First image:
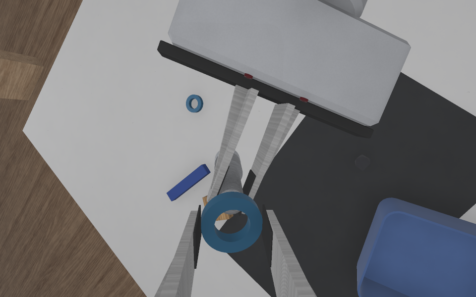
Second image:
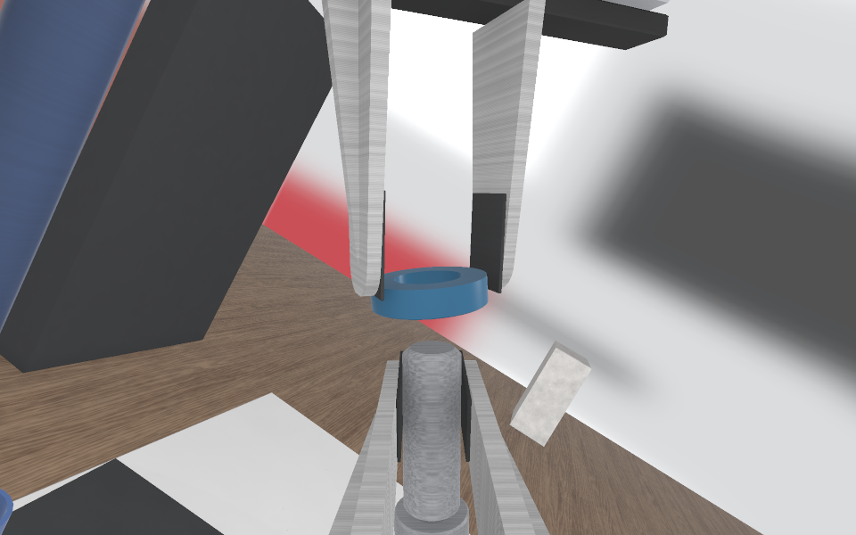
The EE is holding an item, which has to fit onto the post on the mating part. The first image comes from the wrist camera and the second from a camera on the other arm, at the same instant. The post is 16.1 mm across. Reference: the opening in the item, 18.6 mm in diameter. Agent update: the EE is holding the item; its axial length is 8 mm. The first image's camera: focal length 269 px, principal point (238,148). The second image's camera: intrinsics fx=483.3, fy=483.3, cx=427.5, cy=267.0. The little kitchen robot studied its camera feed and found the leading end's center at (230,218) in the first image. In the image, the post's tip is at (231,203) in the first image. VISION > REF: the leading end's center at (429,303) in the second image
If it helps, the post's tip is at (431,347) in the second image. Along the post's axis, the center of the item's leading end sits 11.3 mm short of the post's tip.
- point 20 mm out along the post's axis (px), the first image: (232,222)
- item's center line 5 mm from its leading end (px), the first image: (231,223)
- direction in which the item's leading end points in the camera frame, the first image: [-0.14, -0.27, 0.95]
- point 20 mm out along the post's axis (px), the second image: (432,274)
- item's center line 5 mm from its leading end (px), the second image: (428,286)
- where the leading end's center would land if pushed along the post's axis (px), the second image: (429,343)
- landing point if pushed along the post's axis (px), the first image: (230,208)
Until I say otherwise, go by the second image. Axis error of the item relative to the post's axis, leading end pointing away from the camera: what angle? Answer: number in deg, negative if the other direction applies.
2
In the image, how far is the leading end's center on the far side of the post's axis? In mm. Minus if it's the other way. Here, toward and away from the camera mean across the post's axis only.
3
